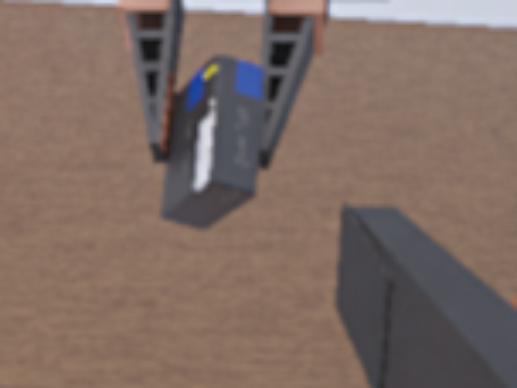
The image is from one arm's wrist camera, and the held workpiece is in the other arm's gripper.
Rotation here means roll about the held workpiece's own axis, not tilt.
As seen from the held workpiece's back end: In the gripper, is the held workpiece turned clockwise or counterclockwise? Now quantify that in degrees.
counterclockwise, 30°
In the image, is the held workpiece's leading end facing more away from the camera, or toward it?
toward
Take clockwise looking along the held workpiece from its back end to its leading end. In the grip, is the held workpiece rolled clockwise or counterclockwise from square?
counterclockwise
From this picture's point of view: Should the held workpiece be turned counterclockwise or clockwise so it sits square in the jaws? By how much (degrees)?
counterclockwise, 30°
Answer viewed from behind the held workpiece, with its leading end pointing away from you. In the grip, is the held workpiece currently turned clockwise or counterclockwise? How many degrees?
counterclockwise, 30°
